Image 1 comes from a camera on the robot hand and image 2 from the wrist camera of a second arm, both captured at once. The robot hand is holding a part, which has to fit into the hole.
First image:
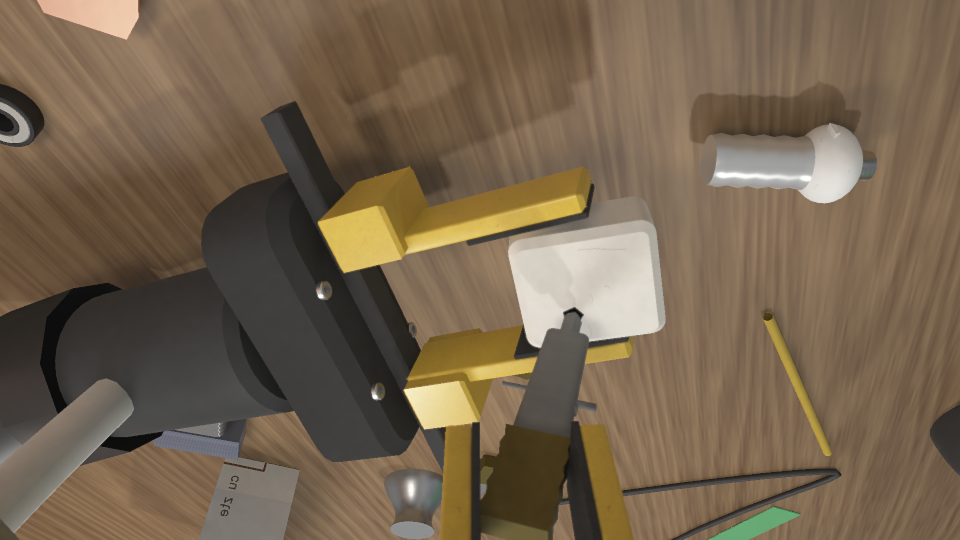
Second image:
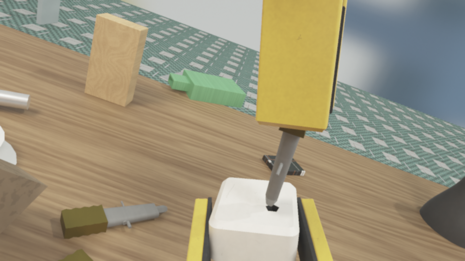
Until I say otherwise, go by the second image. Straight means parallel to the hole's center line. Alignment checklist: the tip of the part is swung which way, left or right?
left

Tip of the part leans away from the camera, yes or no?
Yes

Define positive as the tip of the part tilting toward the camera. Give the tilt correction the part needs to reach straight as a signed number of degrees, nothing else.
15

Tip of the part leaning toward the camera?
No

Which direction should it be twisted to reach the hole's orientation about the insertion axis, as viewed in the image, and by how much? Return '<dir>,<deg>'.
counterclockwise,12

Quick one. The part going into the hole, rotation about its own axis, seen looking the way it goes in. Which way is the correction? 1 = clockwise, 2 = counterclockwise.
2

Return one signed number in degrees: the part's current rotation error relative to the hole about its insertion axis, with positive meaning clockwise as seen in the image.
12

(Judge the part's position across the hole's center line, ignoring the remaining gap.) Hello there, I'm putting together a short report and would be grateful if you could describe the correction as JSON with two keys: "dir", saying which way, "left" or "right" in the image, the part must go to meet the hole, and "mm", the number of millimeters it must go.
{"dir": "right", "mm": 1}

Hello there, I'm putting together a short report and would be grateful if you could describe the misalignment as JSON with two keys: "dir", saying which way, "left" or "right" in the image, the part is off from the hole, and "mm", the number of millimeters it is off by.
{"dir": "left", "mm": 1}
